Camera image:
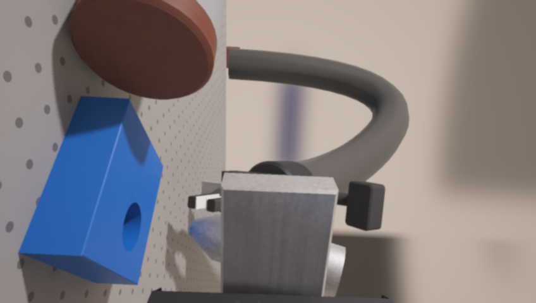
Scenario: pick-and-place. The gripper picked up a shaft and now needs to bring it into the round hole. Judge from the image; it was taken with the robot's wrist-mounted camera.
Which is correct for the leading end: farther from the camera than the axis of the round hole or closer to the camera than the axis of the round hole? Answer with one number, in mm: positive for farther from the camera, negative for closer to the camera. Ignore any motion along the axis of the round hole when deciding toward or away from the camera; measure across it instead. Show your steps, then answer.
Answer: Leading end at (193, 226), round hole at (132, 226)
Gap along the axis ≈ 29.2 mm
Pushed straight in, it lands at (124, 223)
Its miss has a component of 8.0 px closer to the camera
Scale that way ≈ 0.85 px/mm
Offset = 8.0 / 0.85 = 9.4 mm
=> -9.4
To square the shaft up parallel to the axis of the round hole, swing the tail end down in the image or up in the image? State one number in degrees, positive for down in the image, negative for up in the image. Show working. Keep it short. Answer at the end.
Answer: Leading end at (193, 226)
50 mm back along its center line: (306, 263)
If it were straight, that would be at (309, 232)
The difference has a component of 30.1 px down in the image
At about 2.49 px/mm, that's 30.1 / 2.49 = 12.1 mm
Its tail end leans asin(12.1 / 50) = 14° that way, so its leading end points up in the image
=> -14
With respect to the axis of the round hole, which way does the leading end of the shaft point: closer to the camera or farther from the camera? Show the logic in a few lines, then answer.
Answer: If it were straight, the shaft would be seen about 79° from end-on
It's seen about 72° from end-on
Its tail end leans 79 - 72 = 7° closer to the camera, so its leading end points farther from the camera
=> Farther
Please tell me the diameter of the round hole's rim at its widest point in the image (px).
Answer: 50
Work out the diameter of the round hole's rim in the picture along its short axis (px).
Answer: 17
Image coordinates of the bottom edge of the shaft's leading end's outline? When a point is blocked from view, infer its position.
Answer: (190, 235)
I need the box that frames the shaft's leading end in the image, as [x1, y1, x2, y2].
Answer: [189, 217, 197, 235]
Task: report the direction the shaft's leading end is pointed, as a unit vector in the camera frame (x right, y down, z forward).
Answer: [-0.95, -0.25, 0.18]
